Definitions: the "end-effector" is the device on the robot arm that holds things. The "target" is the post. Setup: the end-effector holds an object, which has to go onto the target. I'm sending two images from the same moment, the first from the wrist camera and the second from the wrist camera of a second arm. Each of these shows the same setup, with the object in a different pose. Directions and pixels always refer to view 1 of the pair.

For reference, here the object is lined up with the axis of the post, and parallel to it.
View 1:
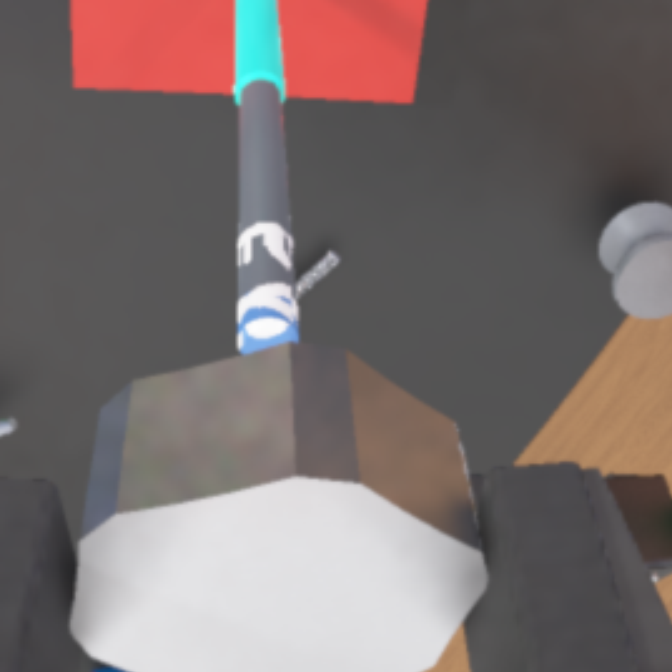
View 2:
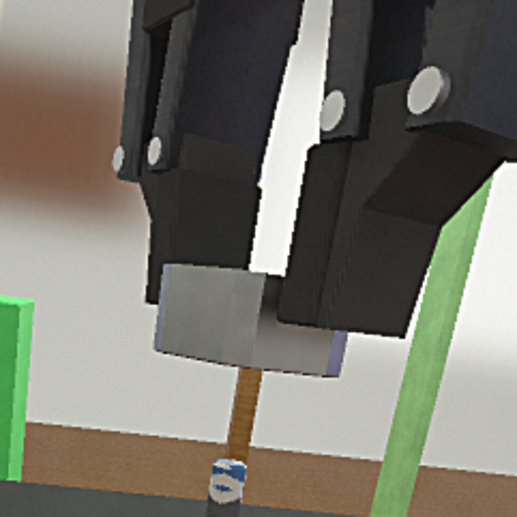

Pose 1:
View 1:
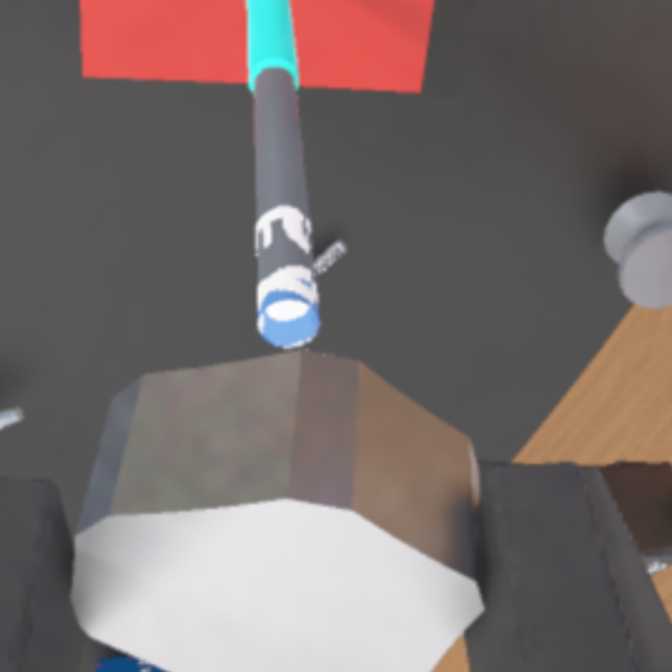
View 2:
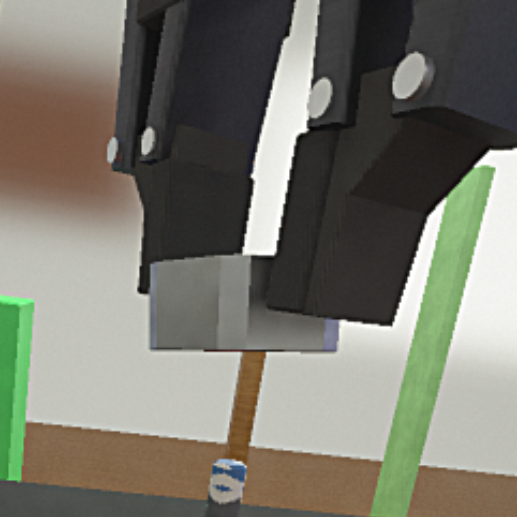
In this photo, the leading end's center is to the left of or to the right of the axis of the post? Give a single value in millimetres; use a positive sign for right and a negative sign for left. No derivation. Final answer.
-1.2
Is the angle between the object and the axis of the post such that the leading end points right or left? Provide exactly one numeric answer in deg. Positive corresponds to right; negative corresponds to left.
6.5
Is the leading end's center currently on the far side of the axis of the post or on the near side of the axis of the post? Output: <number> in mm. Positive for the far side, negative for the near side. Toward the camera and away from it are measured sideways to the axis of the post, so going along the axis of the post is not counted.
0.2
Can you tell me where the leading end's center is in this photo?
(282, 477)
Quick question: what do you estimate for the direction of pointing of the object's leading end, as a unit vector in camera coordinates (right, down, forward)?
[0.15, -0.61, 0.78]

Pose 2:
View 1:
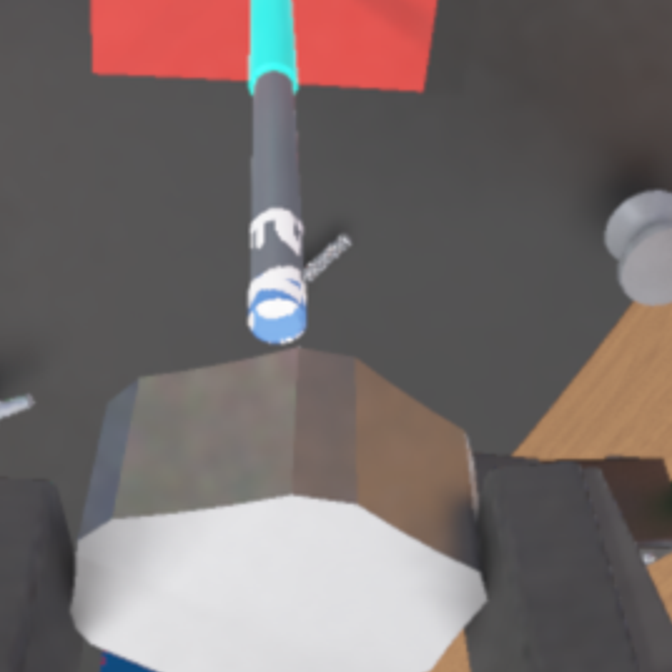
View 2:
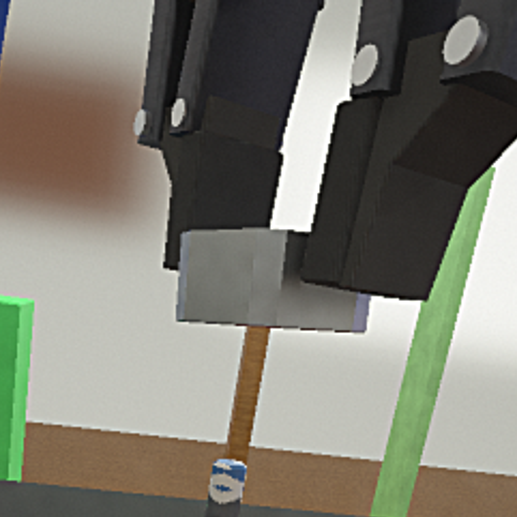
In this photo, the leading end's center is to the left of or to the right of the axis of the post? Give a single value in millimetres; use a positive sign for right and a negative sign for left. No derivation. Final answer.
0.0
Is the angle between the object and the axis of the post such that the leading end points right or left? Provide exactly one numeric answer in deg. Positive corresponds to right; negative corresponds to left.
2.7
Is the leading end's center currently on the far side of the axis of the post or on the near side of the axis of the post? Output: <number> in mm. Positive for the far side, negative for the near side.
-3.7
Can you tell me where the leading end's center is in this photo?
(278, 478)
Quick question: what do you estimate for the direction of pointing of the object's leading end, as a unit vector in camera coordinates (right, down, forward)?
[0.11, -0.60, 0.79]

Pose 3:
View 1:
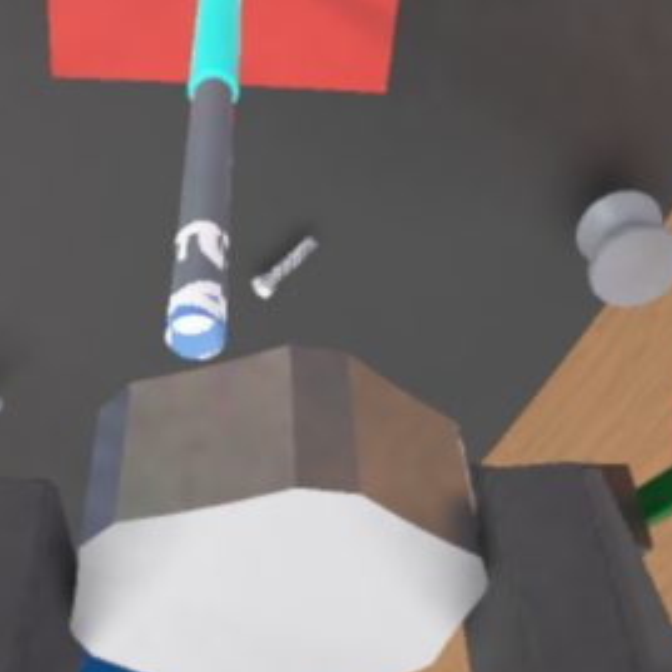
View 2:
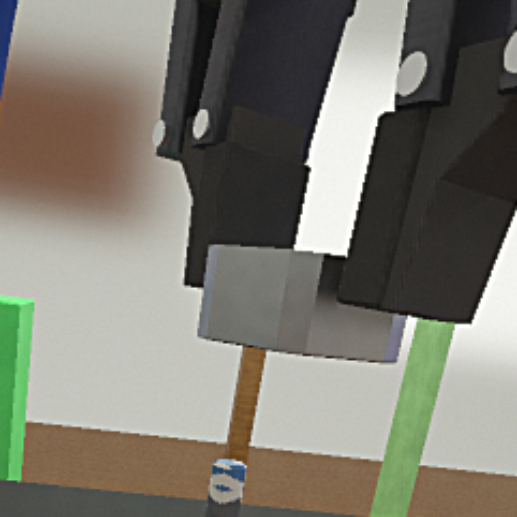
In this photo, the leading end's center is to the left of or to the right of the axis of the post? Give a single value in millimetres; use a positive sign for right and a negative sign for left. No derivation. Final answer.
7.9
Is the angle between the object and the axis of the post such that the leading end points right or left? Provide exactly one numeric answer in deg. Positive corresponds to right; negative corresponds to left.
-0.6
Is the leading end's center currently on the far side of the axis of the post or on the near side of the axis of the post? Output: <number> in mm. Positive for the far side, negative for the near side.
-3.9
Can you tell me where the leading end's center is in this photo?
(271, 479)
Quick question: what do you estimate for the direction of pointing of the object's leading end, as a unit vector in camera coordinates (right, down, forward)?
[0.04, -0.58, 0.81]

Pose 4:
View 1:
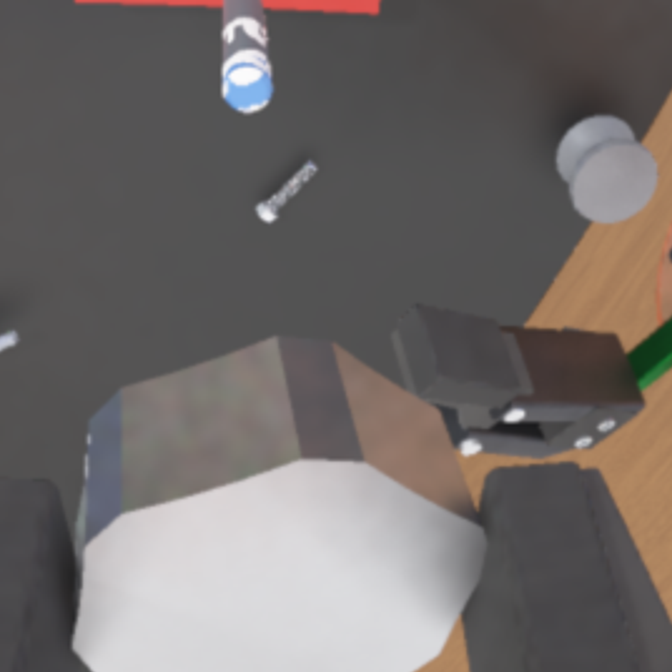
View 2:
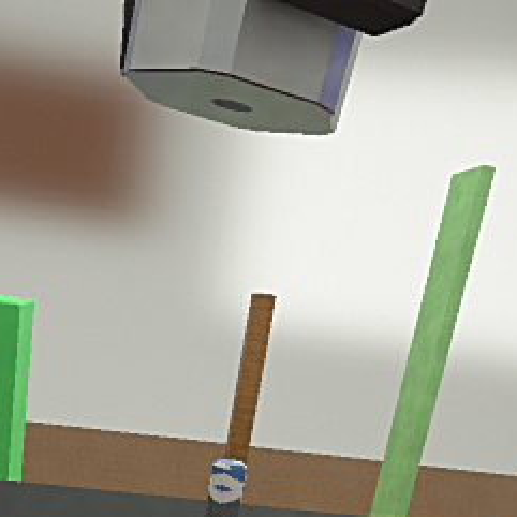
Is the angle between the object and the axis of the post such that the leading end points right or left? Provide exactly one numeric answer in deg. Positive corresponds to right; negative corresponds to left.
-5.0
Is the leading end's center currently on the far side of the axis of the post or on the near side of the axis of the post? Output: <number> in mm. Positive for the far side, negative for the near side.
11.0
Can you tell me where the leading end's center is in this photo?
(260, 485)
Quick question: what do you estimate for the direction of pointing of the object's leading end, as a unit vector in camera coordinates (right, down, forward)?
[-0.05, -0.49, 0.87]
